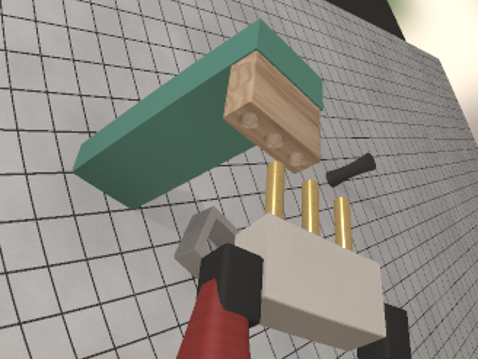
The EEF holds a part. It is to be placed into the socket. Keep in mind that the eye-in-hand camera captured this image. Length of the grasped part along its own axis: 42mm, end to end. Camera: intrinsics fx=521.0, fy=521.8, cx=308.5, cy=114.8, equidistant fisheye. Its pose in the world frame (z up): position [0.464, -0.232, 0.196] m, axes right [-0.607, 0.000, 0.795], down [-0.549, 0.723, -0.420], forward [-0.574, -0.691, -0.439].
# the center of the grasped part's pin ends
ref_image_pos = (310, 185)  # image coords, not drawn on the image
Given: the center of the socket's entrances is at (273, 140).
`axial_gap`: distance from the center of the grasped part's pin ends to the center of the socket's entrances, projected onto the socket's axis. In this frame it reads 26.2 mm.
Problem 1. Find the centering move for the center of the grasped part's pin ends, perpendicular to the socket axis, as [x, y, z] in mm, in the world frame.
[-2.1, 0.0, -16.4]

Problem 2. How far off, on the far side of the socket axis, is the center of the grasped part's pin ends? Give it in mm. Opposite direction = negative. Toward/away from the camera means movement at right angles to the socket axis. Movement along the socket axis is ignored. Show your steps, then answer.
Leading end at (310, 185), socket at (273, 140)
Gap along the axis ≈ 26.2 mm
Pushed straight in, it lands at (310, 115)
Its miss has a component of 25.9 px towards the camera
Scale that way ≈ 2.13 px/mm
Offset = 25.9 / 2.13 = 12.2 mm
So: -12.2

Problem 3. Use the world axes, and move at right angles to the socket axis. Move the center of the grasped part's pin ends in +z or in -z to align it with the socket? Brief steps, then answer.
Move right ≈ -11.2 mm, along [-0.64, 0.00, 0.77]
Move away from the camera ≈ 12.2 mm, along [-0.77, 0.00, -0.64]
z: -11.2 × 0.77 + 12.2 × -0.64 = -16.4 mm
So: -z

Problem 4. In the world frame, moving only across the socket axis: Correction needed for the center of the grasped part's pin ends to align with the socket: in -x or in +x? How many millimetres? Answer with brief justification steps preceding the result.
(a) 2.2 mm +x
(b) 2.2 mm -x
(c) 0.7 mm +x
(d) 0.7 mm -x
Move right ≈ -11.2 mm, along [-0.64, 0.00, 0.77]
Move away from the camera ≈ 12.2 mm, along [-0.77, 0.00, -0.64]
x: -11.2 × -0.64 + 12.2 × -0.77 = -2.2 mm
So: b

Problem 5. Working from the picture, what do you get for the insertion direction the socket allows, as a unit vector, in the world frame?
[0.00, -1.00, 0.00]

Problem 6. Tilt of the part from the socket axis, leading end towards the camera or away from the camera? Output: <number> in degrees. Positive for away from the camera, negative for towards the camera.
+2

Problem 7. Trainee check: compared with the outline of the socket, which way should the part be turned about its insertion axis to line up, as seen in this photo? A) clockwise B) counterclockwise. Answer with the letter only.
A

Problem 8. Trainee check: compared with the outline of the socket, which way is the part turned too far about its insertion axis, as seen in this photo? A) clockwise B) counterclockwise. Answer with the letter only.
B

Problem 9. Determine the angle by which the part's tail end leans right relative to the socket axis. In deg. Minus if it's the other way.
0

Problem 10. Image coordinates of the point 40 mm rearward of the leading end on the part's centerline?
(311, 320)

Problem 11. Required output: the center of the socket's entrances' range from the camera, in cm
17.0 cm

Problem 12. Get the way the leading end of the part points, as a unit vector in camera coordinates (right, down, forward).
[-0.01, -0.70, 0.71]

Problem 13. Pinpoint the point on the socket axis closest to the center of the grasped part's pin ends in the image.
(270, 208)
